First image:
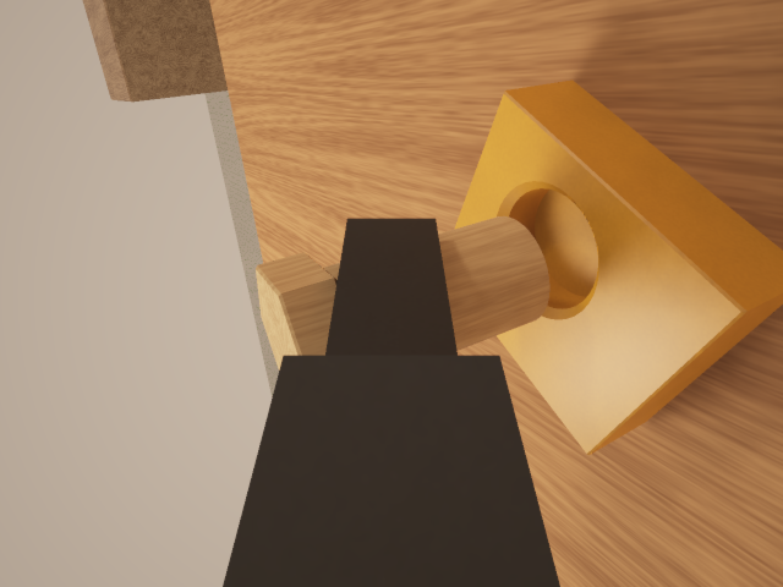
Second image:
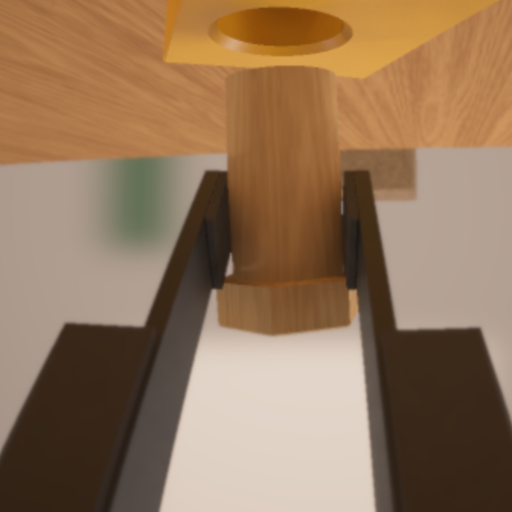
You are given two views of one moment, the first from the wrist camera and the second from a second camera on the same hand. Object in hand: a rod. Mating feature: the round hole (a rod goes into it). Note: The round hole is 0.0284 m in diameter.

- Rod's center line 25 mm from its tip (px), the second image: [285, 194]
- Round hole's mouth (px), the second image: [280, 34]
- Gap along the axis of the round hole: 11 mm
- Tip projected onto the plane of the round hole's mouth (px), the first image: [548, 257]
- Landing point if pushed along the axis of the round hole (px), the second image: [280, 30]
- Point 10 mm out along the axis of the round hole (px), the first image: [507, 263]
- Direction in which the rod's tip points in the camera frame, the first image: [0.89, -0.29, 0.36]
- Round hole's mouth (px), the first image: [541, 252]
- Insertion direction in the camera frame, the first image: [0.86, -0.28, 0.44]
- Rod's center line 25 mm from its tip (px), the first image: [411, 304]
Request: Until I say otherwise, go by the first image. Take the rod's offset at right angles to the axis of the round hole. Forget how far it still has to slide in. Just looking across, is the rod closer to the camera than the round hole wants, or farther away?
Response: closer
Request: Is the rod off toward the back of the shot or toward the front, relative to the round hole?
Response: Toward the front
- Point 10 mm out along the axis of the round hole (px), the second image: [279, 77]
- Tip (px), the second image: [280, 78]
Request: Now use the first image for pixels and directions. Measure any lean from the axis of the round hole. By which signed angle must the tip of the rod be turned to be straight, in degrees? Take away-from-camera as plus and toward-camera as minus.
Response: +5°
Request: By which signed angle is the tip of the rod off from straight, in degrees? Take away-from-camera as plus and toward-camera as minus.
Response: -5°
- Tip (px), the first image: [511, 270]
